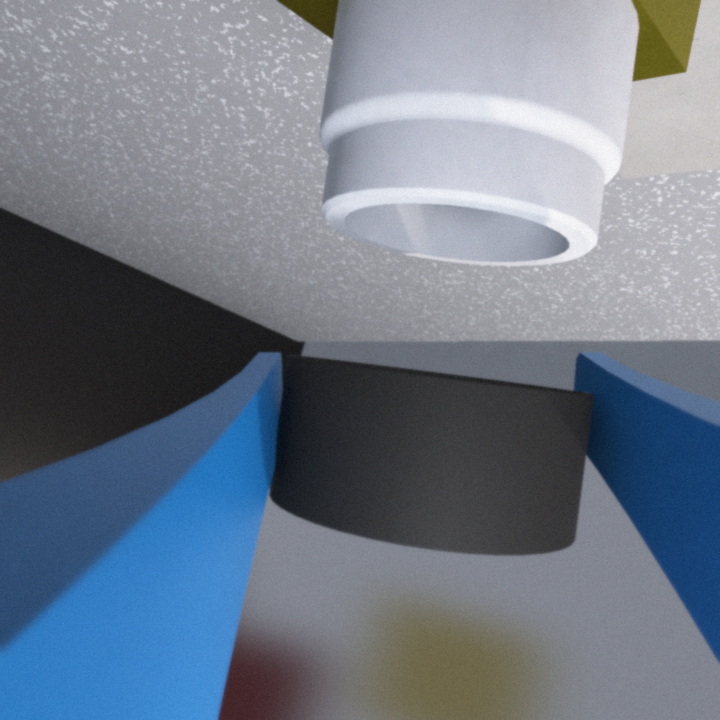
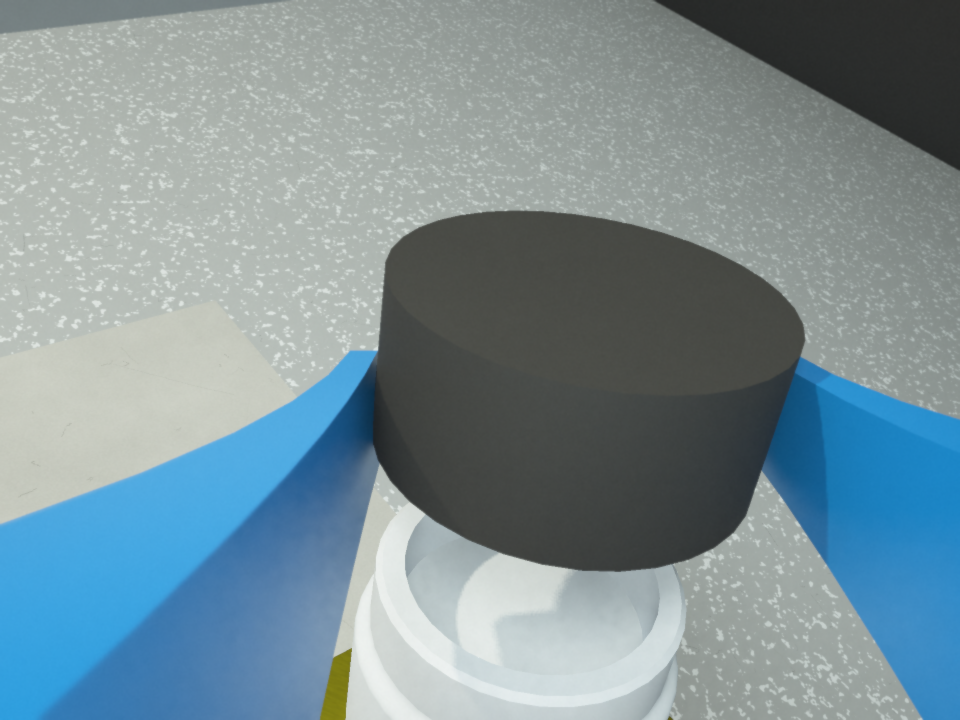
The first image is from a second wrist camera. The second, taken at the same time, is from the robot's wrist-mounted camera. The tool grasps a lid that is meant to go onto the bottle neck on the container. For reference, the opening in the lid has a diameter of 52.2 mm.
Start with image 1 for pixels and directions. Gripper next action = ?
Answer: Swing the lid's tail end 2.8° nearer to the camera, pivoting on its leading end. Then guide it straight on.
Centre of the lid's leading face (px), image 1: (436,373)
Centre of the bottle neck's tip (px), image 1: (454,236)
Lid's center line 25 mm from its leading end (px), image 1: (419,507)
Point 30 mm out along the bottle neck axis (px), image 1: (432,396)
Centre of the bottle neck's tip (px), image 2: (532,569)
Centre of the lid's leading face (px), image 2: (561,441)
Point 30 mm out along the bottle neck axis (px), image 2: (568,419)
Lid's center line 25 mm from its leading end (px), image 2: (592,287)
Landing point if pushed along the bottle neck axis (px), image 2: (531,568)
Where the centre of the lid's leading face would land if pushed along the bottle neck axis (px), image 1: (455,236)
